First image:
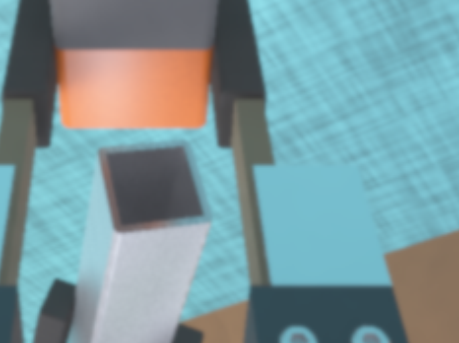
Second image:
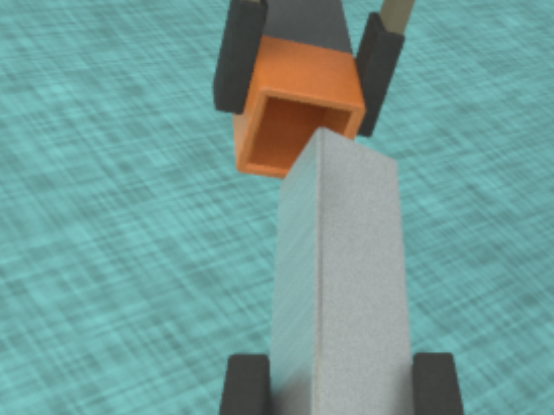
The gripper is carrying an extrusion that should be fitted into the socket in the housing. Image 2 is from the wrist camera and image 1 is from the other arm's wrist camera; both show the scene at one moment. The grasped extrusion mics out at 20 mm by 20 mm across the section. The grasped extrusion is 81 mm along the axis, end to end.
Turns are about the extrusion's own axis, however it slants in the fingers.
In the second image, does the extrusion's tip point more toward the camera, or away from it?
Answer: Away

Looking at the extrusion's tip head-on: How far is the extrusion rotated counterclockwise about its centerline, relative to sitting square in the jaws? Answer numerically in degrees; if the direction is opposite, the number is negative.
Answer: 29

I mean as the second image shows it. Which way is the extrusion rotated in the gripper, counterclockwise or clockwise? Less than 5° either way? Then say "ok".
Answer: Clockwise

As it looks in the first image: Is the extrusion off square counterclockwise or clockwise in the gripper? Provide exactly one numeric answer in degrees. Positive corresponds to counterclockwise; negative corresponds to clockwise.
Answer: 29
